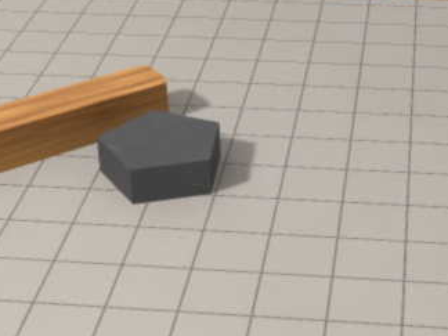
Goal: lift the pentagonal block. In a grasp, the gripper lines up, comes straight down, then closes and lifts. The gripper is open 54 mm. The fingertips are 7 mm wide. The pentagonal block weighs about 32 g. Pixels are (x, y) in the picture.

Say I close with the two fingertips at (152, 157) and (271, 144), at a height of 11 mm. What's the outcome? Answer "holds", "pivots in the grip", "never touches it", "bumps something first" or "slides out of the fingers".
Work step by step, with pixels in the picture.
Way in: a finger hits the pentagonal block at (150, 142).
Answer: bumps something first
